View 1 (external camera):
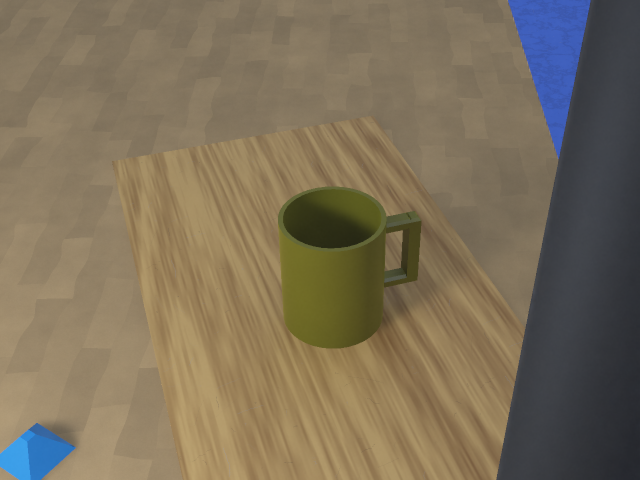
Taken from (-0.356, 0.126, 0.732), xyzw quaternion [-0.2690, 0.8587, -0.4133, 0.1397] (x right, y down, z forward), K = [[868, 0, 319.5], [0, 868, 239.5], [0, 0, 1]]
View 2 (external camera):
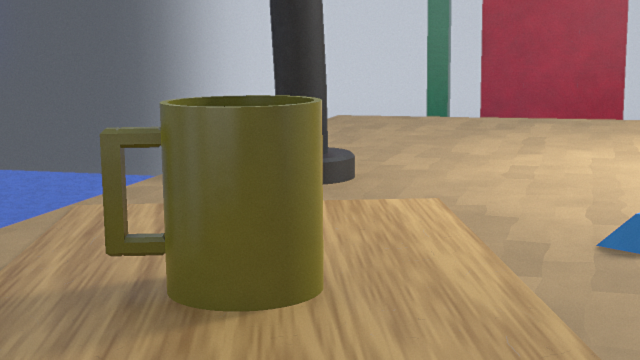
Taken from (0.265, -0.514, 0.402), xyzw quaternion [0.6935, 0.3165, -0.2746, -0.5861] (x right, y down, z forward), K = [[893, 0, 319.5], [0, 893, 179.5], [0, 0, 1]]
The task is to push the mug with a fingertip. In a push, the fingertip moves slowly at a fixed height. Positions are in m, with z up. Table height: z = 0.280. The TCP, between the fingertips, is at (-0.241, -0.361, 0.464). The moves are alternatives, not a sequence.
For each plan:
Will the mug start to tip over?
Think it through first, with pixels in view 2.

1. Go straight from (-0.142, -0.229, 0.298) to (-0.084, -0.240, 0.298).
Center of mass: (230, 208)
Path: (238, 218) to (287, 238)
The push is 0.018 m up, and the edge of the base is 0.038 m past the center of mass.
Tipping takes table friction over about 2.1, and most tables have less.
Answer: No.

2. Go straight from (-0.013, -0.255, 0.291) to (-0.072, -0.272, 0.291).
Center of mass: (230, 208)
Path: (361, 288) to (250, 268)
The push is 0.011 m up, and the edge of the base is 0.032 m past the center of mass.
Tipping takes table friction over about 2.9, and most tables have less.
Answer: No.
